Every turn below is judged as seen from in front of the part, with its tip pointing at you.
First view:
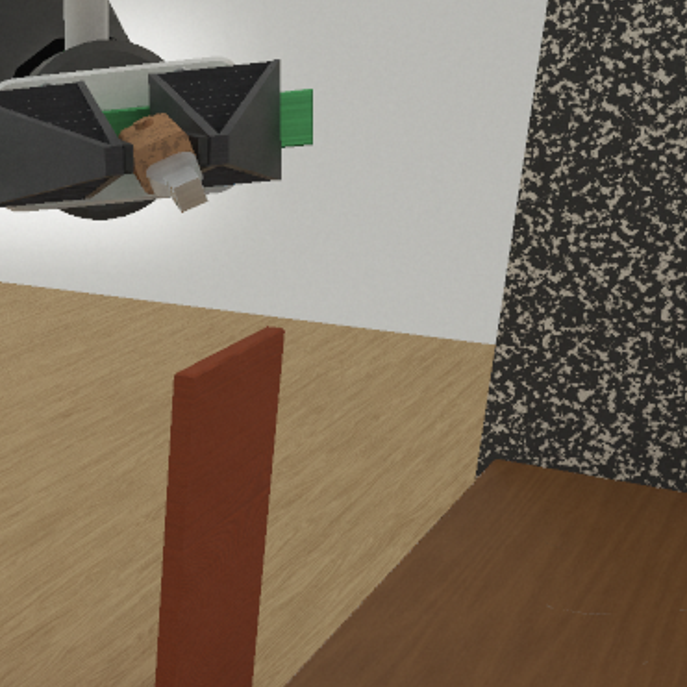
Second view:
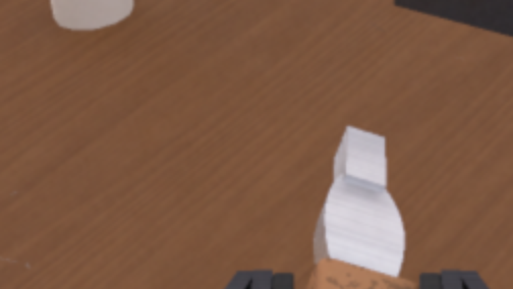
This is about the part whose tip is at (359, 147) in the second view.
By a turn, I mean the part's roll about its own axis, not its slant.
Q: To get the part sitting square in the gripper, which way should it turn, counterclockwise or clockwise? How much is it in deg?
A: clockwise, 19°
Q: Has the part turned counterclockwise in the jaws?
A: yes
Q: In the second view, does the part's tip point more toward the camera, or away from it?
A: away
